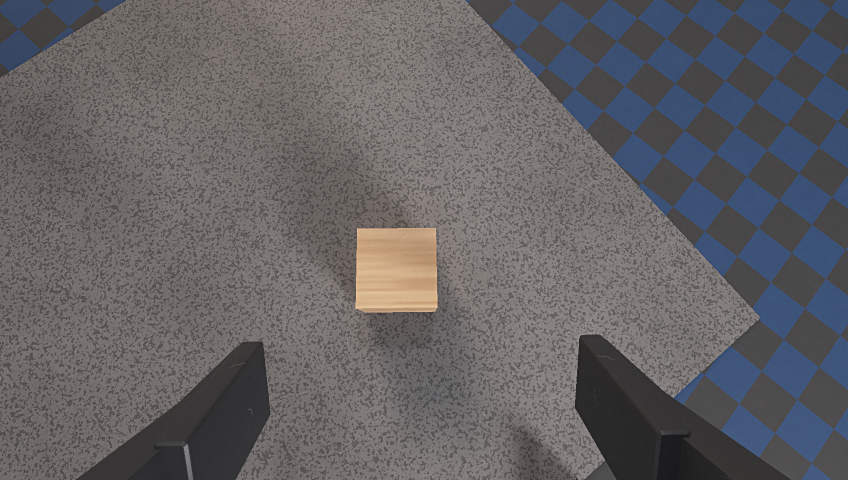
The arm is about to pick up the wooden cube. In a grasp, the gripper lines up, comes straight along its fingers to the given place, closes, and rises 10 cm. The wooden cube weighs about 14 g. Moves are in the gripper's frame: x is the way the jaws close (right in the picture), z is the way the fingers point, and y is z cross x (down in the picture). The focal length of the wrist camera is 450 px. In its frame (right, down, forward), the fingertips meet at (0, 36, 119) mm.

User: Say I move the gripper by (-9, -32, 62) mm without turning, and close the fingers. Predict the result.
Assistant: It's held firmly, and lifts cleanly.
